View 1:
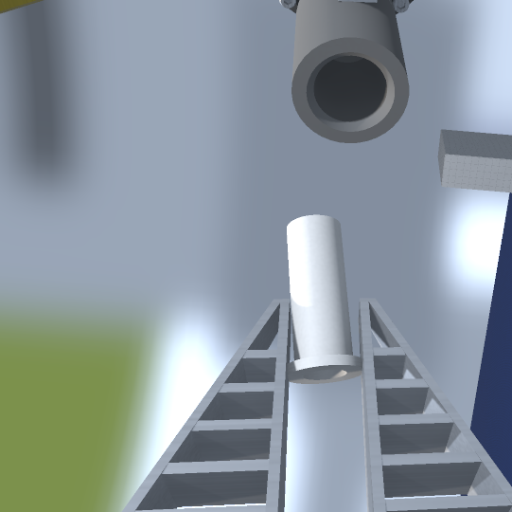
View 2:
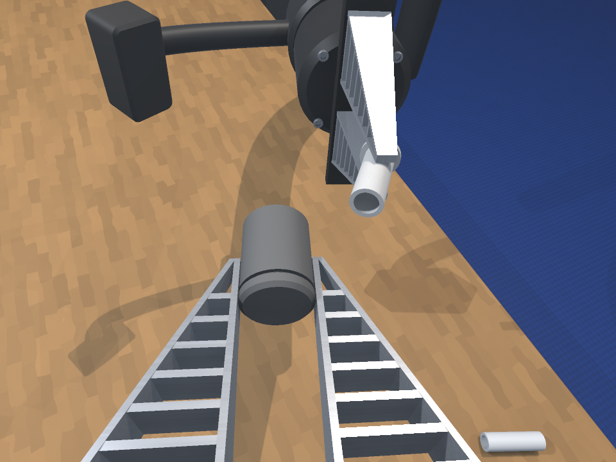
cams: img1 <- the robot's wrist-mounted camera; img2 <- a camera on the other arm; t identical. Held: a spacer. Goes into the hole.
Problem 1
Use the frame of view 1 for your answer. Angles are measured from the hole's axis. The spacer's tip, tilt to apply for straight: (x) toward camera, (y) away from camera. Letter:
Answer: y
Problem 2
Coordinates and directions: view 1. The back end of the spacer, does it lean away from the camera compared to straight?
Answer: Yes
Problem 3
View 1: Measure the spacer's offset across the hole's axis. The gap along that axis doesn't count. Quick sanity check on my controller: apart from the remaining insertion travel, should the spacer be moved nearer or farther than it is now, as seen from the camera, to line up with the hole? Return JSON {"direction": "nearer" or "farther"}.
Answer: {"direction": "nearer"}
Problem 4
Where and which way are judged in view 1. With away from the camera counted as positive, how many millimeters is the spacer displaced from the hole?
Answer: 30 mm
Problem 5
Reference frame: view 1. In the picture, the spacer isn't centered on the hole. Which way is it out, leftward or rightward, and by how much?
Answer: Leftward, 8 mm
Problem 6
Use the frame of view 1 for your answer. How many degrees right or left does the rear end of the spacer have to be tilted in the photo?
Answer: 4° left.
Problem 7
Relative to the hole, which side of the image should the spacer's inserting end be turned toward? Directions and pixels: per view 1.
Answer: Right
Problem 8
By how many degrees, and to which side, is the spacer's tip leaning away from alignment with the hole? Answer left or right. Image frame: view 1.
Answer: 4 degrees, left
